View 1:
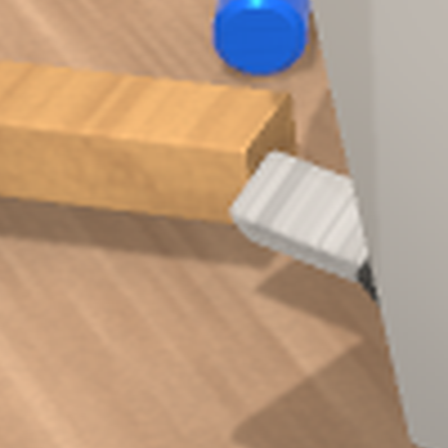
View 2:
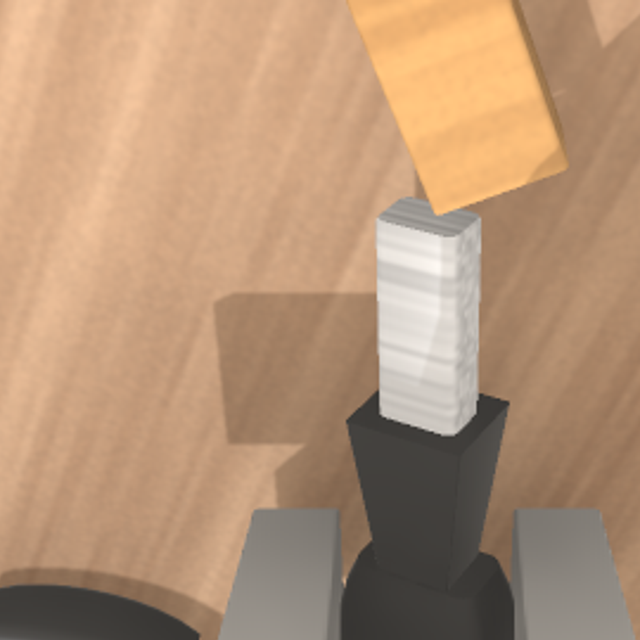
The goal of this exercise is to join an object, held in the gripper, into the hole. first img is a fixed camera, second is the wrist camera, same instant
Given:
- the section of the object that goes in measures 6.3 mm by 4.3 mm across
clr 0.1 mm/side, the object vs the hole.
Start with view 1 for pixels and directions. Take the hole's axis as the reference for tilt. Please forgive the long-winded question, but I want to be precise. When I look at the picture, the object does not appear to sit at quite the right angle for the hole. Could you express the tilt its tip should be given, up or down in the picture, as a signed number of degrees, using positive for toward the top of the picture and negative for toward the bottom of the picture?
-11°

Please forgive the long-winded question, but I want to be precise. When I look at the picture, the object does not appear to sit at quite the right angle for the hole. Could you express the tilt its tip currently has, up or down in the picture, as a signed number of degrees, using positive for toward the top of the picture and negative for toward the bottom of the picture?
+11°

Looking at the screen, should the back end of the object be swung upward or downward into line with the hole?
upward

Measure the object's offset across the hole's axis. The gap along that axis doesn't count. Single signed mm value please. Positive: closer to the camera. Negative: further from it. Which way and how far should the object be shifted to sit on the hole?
-4.7

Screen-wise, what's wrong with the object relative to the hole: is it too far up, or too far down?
It's too far down on the screen.

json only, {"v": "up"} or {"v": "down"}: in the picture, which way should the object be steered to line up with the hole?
{"v": "up"}

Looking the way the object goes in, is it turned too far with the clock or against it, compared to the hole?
Against it

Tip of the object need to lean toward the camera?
Yes

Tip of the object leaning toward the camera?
No

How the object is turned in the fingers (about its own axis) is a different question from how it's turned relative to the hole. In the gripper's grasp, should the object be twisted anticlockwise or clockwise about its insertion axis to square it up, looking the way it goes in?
Clockwise

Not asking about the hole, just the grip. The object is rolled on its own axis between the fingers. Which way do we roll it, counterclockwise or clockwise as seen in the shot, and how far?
Clockwise, 29°
